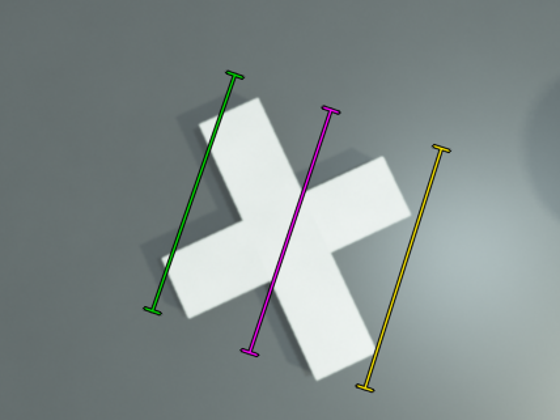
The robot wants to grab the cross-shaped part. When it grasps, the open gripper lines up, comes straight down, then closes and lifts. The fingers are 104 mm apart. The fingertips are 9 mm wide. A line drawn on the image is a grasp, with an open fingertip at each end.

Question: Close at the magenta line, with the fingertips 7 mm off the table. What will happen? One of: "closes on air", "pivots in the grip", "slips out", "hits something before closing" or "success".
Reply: success
